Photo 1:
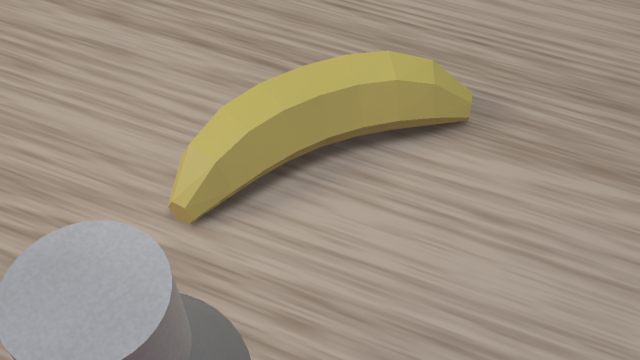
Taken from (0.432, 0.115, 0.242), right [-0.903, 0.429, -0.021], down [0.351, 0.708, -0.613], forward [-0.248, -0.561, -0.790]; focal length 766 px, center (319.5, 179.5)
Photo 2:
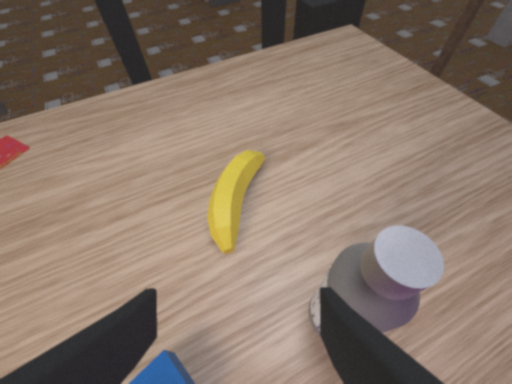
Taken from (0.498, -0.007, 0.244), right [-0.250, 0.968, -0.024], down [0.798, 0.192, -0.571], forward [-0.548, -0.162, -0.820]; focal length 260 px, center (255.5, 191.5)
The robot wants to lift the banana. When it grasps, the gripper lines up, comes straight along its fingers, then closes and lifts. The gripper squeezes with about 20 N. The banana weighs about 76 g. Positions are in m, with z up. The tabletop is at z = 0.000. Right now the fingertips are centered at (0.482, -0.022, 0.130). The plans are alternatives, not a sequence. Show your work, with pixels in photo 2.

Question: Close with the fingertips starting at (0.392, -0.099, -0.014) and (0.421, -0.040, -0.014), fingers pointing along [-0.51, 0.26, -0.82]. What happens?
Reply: Open fingertips: (205, 232) and (250, 271)
Their height above the table: -0.014 m
Way in: a finger hits the table at (234, 286).
Answer: A finger hits the table on the way in.

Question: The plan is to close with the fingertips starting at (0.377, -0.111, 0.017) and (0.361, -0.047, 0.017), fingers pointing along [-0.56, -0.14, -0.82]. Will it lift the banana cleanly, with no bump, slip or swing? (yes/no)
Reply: Open fingertips: (193, 205) and (257, 204)
Their height above the table: 0.017 m
Way in: clear.
The fingers overlap it by 0.020 m from their tips.
Width at the pads: 0.034 m
Once gripped, the pads press on it about 5° from head-on.
Weight: about 76 g
Center of mass: (233, 190)
The pads can hold that.
Answer: yes
